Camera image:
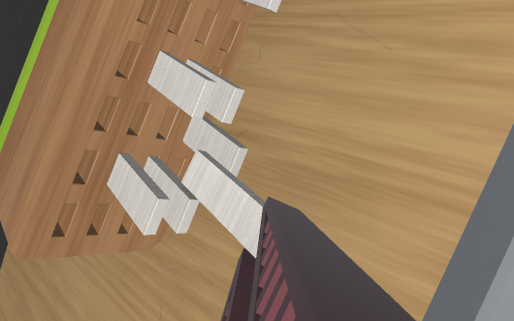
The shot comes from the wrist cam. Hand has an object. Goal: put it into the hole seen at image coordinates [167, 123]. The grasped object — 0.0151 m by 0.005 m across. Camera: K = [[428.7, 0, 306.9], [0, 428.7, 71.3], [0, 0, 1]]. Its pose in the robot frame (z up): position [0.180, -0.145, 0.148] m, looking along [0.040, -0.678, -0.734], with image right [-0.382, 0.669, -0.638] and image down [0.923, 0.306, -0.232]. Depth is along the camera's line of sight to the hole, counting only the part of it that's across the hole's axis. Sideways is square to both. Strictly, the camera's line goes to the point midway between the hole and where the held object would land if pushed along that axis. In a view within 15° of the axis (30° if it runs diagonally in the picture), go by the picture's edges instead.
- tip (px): [193, 166]
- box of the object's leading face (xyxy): [180, 149, 205, 183]
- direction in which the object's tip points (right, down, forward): [-0.67, -0.31, 0.68]
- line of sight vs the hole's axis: 36°
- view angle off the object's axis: 42°
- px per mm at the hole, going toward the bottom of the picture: 2.2
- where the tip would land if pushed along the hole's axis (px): [163, 138]
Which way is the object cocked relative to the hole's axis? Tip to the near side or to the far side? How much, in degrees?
0°
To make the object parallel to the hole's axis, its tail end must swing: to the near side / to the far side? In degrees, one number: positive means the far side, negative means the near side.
0
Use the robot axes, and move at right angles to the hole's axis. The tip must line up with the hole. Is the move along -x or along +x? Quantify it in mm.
-x, 7 mm
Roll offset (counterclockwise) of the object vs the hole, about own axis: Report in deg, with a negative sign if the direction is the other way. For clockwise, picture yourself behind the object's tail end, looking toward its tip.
-4
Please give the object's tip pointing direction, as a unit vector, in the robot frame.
[0.00, -1.00, 0.00]
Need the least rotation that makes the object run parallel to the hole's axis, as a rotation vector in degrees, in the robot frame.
[0, 0, 0]
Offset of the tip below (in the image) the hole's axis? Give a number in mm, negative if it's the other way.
+6
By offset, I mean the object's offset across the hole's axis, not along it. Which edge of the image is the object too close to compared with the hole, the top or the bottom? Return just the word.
bottom
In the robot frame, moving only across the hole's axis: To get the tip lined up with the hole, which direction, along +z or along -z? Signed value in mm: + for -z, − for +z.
-1
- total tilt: 0°
